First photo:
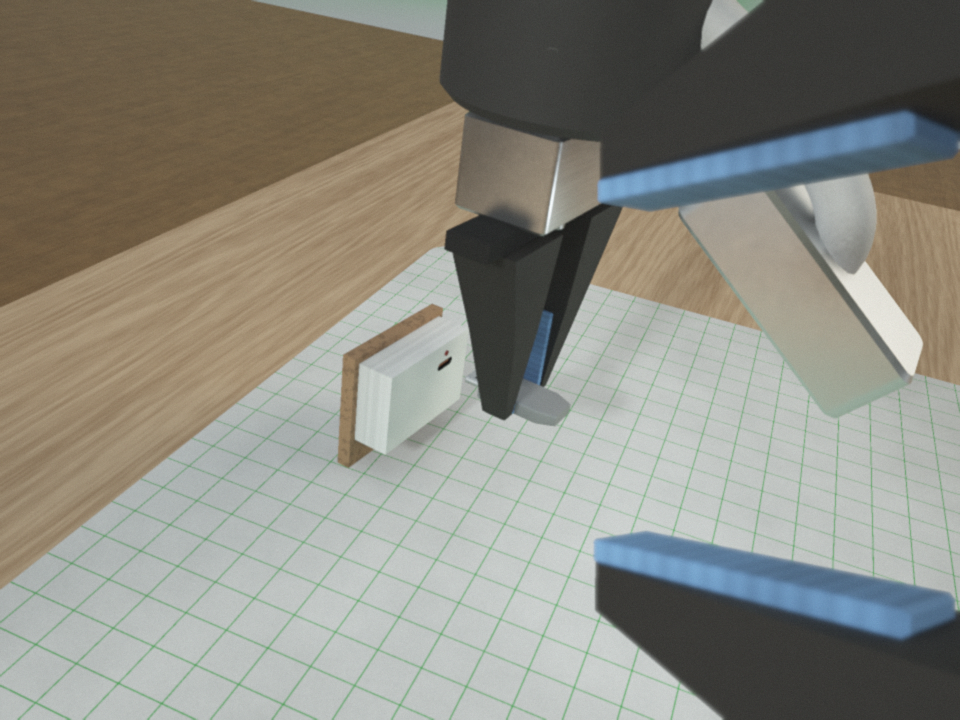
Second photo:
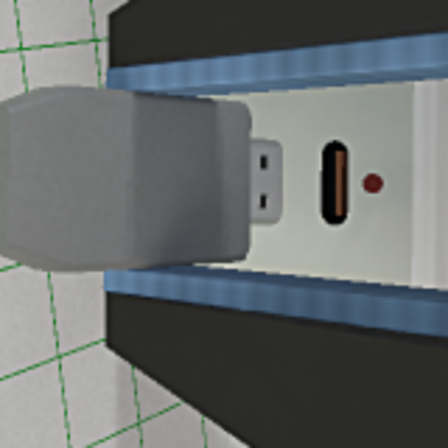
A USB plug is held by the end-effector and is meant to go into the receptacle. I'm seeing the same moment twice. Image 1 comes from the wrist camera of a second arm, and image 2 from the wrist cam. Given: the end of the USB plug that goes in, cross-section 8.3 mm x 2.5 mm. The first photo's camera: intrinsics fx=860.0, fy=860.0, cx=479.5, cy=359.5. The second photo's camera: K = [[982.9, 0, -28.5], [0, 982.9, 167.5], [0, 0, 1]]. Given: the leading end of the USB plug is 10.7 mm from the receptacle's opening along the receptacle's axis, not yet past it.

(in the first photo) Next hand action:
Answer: It's lined up and straight, so push it straight in.
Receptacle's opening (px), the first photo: (444, 363)
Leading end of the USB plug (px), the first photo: (470, 375)
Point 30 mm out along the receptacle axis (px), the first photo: (520, 396)
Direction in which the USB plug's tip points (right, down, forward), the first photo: [-0.84, -0.36, 0.40]
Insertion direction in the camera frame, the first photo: [-0.84, -0.36, 0.40]
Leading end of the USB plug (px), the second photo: (273, 182)
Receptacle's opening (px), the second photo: (334, 183)
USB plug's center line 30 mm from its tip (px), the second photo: (44, 178)
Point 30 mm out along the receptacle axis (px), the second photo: (138, 180)
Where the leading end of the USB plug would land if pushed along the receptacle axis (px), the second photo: (334, 183)
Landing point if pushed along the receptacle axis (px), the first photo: (444, 363)
